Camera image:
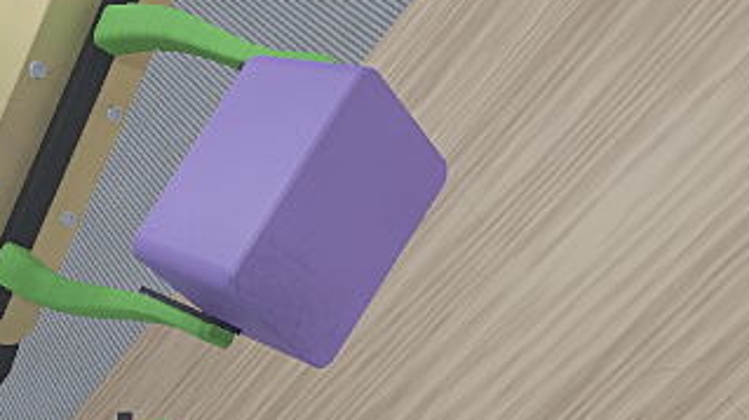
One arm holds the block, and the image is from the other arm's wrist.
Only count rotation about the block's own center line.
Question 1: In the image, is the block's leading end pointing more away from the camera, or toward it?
Toward
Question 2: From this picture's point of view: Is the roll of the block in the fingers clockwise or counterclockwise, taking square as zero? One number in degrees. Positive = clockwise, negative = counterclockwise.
11
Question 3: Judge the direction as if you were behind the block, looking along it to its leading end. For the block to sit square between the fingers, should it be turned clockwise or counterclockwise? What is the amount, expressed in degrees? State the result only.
11° clockwise
